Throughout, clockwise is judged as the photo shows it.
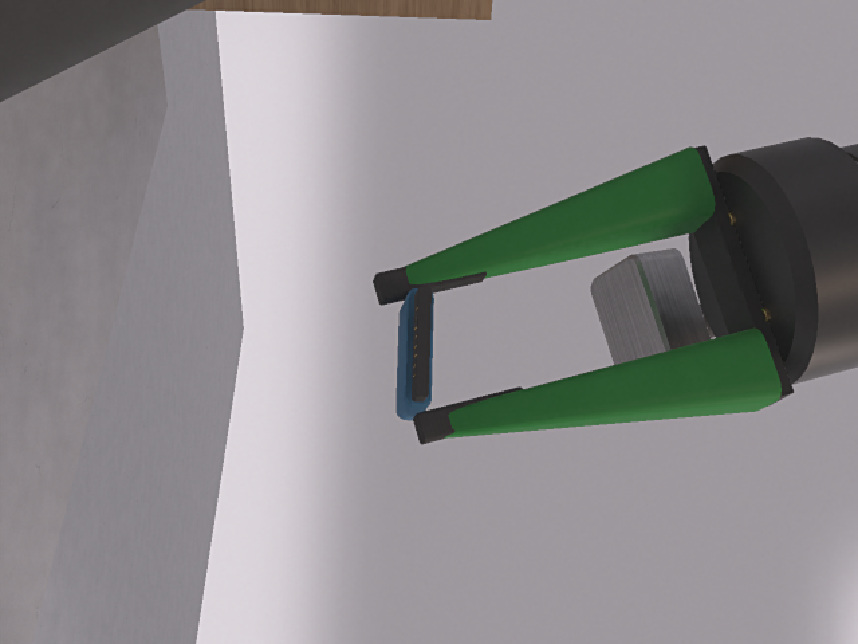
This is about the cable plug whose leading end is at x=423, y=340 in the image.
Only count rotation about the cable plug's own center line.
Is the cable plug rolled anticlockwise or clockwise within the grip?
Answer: clockwise
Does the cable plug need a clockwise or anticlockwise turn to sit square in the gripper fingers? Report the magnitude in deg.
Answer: anticlockwise, 18°
